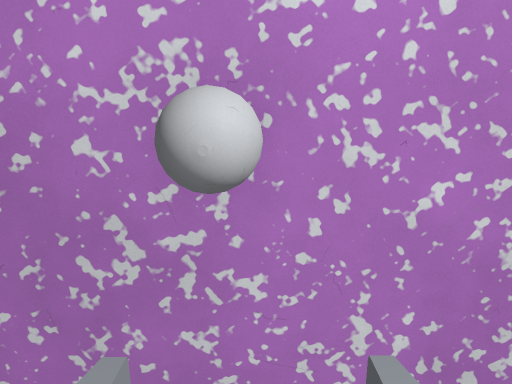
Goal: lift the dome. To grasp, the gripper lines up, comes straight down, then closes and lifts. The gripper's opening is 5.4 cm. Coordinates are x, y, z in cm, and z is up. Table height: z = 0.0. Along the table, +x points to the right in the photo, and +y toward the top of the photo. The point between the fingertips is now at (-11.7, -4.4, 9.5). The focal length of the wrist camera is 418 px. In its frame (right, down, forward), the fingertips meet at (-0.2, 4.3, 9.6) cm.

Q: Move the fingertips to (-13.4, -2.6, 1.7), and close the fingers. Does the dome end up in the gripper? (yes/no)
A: no

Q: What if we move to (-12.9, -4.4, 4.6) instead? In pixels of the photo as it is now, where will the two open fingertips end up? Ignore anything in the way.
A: (136, 278) and (294, 277)
